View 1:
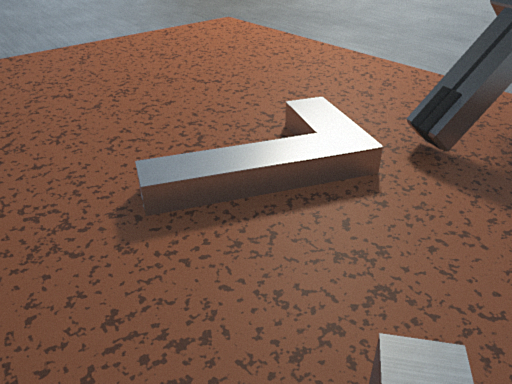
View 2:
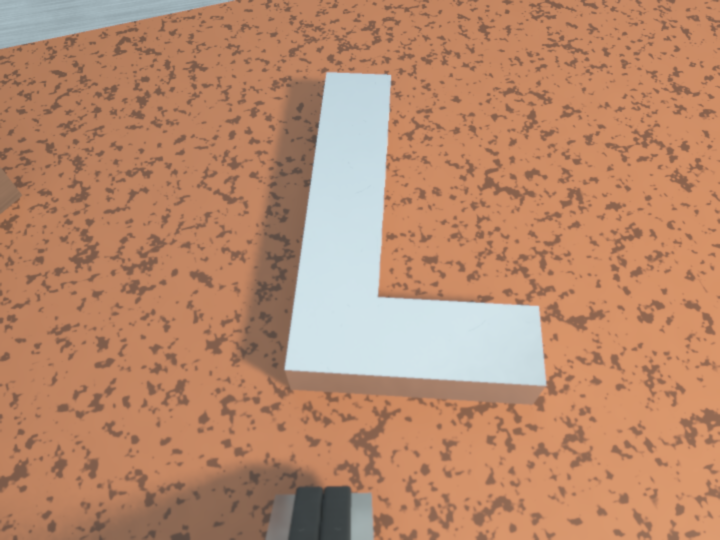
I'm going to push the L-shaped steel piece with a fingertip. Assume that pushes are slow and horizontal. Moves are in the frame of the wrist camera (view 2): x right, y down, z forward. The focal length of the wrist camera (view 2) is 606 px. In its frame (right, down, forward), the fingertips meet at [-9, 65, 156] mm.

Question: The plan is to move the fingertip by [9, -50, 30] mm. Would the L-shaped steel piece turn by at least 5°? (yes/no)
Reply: no

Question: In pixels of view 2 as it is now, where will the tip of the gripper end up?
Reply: [361, 317]

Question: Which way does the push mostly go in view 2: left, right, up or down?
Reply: up

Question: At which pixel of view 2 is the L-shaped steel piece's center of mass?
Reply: [374, 249]

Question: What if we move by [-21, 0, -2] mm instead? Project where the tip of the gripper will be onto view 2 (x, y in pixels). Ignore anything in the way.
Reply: [242, 524]

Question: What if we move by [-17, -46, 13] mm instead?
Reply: [265, 336]
